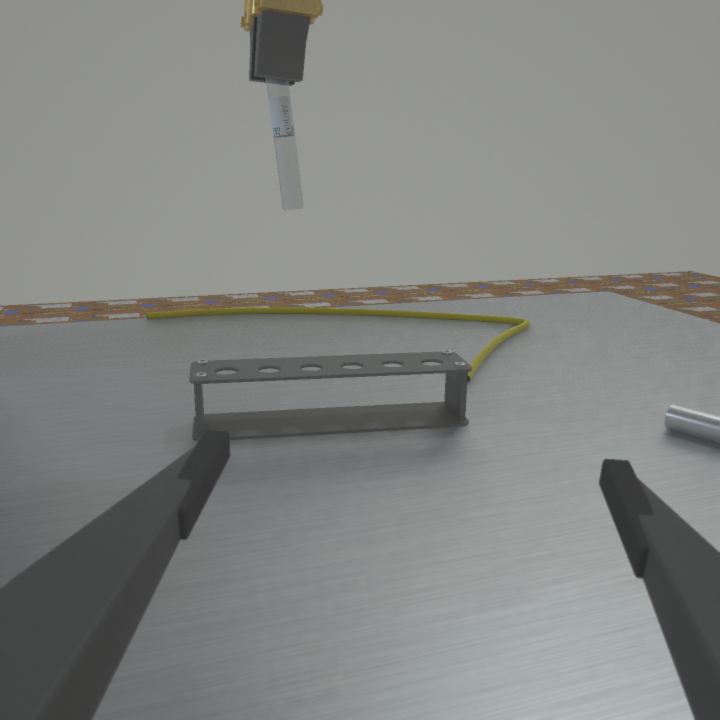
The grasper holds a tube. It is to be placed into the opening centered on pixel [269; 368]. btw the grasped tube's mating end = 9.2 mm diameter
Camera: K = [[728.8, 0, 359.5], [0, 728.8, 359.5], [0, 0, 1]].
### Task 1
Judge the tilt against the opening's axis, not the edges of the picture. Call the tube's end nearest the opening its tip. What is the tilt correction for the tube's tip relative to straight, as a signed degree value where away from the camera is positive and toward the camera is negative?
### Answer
+4.3°
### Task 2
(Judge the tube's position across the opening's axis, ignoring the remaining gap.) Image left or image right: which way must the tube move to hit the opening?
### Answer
Image left
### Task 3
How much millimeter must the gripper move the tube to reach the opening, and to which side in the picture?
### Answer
12.3 mm to the left
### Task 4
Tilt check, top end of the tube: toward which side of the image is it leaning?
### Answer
Left
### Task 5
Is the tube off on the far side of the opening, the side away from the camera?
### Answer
No
